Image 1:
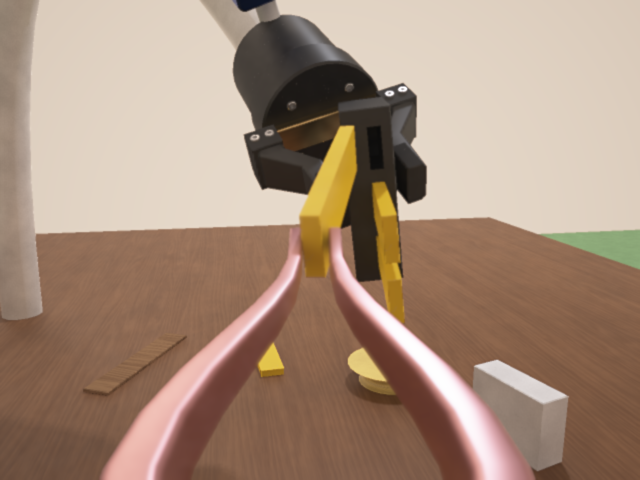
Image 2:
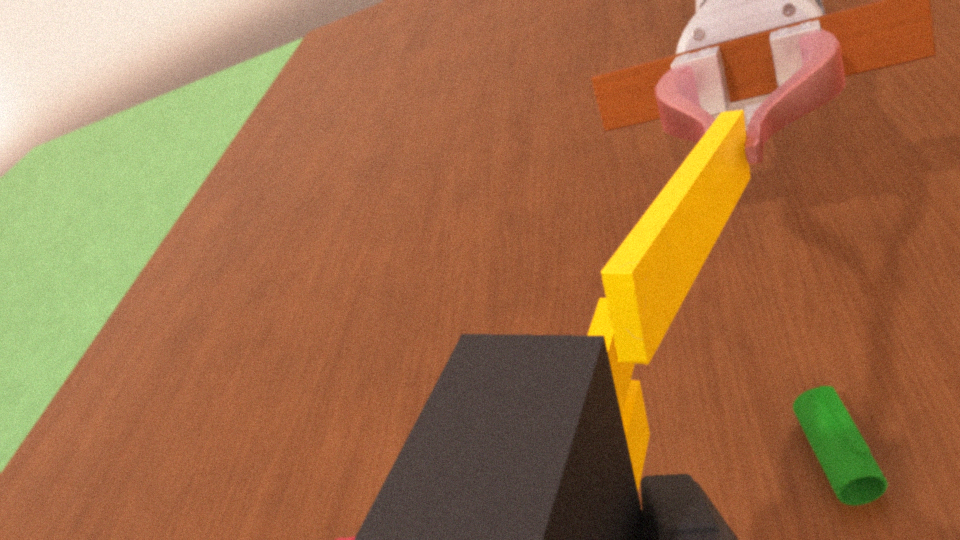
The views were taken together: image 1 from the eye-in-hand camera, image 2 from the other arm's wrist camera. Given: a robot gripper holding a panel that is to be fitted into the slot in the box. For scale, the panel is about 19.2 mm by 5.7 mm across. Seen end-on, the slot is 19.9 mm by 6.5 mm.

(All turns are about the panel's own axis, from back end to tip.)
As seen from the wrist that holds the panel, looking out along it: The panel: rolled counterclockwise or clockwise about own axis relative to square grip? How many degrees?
Counterclockwise, 5°

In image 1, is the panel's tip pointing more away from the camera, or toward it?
Away

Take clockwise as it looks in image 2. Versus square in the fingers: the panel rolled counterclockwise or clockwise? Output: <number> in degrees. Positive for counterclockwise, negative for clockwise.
-5
